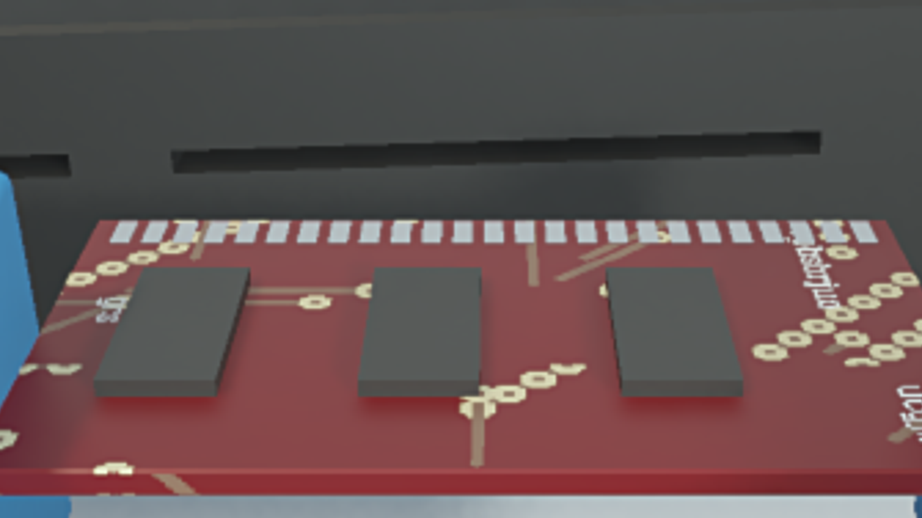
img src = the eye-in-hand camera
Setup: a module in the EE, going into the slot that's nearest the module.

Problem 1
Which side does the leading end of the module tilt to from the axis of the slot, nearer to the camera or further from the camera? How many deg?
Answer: 0.0°
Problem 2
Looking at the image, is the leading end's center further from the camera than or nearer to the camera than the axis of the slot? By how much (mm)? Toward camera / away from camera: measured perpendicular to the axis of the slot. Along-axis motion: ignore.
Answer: 3.7 mm nearer
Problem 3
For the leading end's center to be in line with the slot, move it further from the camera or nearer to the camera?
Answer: further
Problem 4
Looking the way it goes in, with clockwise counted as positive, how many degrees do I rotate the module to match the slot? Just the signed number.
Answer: -1.8
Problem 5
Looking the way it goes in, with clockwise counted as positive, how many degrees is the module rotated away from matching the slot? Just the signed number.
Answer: +1.8
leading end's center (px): (492, 230)
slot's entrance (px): (495, 152)
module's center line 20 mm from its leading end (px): (492, 370)
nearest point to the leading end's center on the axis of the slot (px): (495, 281)
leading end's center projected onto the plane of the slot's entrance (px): (492, 108)
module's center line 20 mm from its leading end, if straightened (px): (492, 370)
